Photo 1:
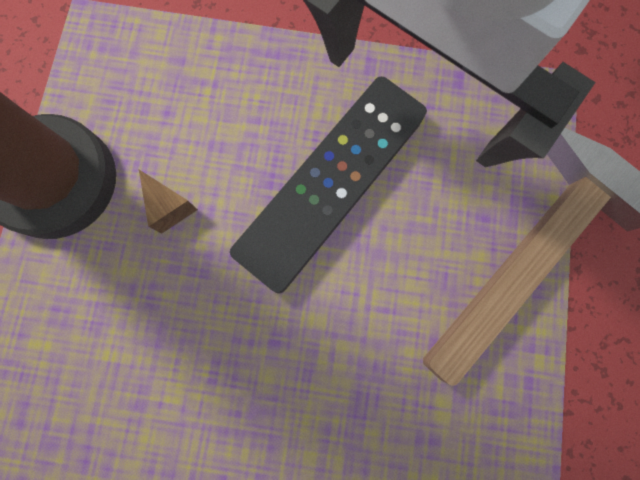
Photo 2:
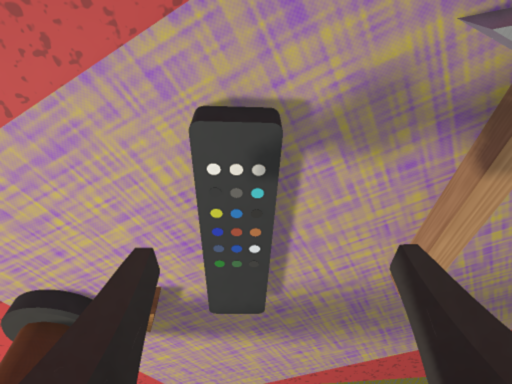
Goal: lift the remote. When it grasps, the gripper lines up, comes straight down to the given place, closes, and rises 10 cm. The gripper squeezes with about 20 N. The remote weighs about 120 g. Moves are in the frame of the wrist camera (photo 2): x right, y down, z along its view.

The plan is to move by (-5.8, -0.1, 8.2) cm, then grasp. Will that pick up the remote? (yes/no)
no

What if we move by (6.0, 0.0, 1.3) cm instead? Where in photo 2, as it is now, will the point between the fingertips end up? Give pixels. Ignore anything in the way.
(405, 251)

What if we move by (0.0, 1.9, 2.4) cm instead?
(272, 284)

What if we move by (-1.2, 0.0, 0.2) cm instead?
(248, 256)

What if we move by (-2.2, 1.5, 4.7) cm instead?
(231, 266)

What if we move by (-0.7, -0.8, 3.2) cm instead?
(258, 228)

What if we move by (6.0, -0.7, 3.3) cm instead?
(385, 230)

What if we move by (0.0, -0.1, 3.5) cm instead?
(271, 241)
